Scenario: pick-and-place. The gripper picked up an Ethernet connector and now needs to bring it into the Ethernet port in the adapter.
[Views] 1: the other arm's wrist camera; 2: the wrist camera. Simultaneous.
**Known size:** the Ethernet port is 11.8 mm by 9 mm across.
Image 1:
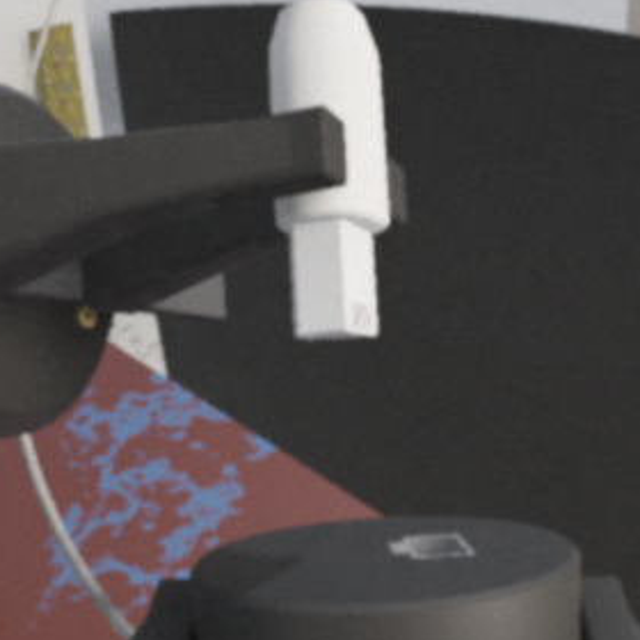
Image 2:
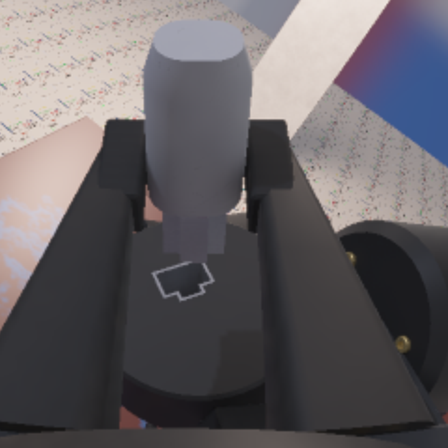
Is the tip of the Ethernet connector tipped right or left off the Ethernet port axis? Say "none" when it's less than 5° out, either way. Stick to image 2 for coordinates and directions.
none

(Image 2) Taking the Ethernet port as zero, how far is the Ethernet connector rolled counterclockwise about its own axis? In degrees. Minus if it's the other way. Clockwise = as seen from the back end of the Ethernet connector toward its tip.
-23

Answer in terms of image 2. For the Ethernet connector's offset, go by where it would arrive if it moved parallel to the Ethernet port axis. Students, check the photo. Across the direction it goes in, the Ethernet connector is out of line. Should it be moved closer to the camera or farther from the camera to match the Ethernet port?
Farther

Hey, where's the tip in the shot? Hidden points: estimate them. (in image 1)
[339, 335]

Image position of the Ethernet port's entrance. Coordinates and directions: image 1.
[436, 545]

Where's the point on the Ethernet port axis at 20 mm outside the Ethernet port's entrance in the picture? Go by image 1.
[430, 398]

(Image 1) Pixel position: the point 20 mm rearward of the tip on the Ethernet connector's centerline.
[331, 193]

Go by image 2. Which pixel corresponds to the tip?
[193, 241]

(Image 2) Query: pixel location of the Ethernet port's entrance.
[183, 277]

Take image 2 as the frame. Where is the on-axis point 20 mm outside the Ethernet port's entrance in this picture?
[184, 225]

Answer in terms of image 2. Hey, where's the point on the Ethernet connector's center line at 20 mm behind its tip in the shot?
[195, 170]

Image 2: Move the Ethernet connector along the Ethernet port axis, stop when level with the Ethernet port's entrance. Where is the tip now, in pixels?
[189, 318]

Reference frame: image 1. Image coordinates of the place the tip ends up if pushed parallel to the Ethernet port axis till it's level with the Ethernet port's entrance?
[351, 546]

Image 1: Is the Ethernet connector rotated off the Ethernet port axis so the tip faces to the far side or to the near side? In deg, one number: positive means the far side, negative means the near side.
-1
